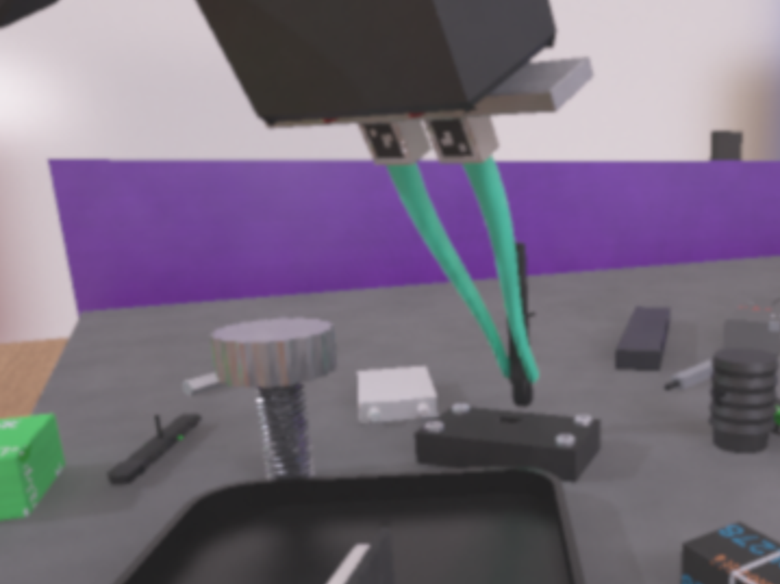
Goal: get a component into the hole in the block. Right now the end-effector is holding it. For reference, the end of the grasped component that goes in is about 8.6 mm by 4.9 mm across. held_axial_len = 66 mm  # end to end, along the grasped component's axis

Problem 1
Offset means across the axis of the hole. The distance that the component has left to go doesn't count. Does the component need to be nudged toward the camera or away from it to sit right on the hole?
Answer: Toward it
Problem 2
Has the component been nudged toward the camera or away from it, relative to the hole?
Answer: Away from it
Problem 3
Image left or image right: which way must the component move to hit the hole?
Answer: Image left
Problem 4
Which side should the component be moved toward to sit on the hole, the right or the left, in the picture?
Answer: left
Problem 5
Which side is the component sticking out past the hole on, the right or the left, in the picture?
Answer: right
